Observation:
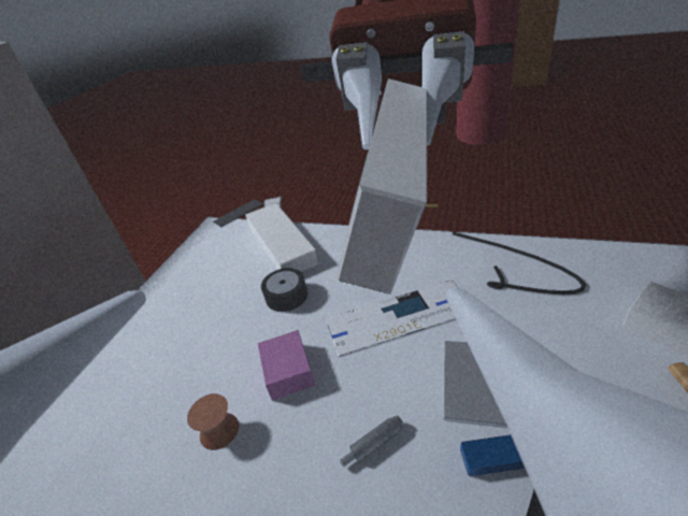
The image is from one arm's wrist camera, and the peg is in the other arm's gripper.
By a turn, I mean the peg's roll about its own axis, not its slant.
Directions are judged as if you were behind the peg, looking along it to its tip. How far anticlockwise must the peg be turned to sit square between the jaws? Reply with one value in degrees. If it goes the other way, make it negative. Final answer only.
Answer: -19
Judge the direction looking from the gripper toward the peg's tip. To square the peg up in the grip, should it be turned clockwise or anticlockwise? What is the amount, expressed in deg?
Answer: Clockwise, 19°
